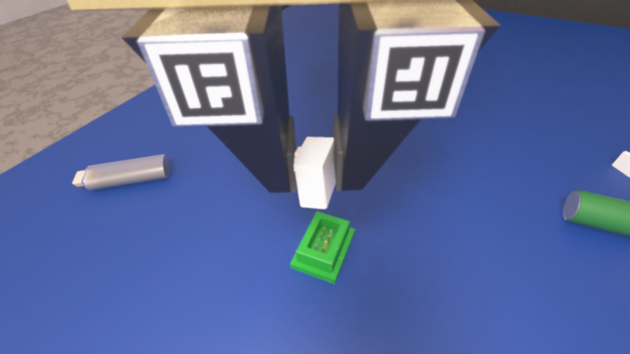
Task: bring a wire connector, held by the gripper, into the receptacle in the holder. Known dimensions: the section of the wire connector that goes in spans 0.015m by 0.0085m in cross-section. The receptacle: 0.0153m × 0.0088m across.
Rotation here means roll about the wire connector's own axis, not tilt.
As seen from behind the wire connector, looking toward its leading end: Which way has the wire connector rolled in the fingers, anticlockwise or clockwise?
Clockwise
